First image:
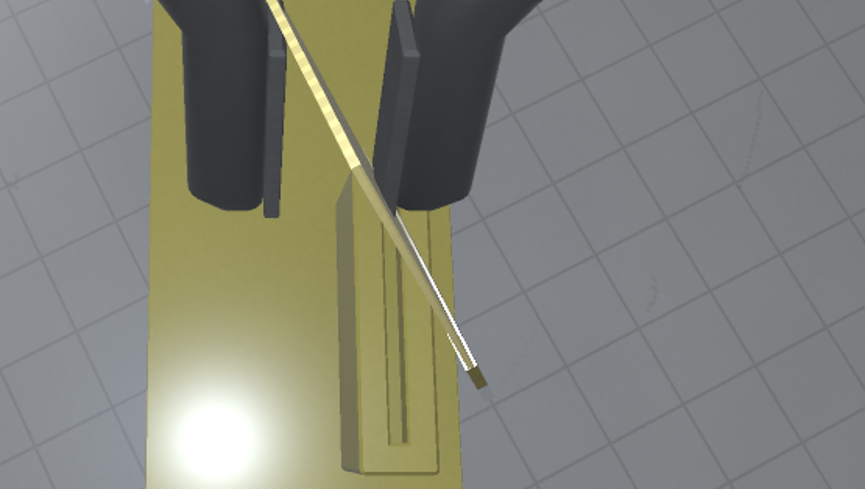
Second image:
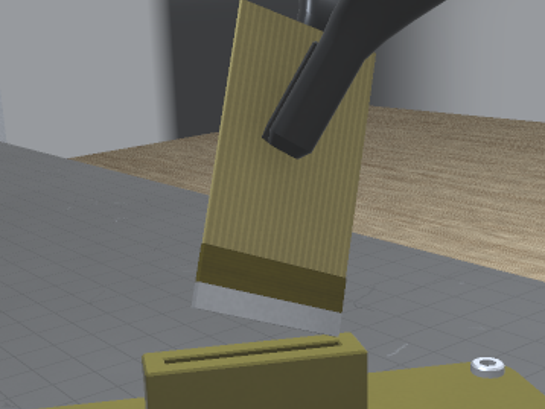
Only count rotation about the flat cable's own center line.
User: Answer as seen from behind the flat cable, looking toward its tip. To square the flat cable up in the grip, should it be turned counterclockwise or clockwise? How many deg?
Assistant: 19.5 degrees clockwise

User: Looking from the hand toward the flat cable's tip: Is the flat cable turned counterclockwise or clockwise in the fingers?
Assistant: Counterclockwise

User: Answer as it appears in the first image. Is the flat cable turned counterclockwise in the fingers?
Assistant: Yes
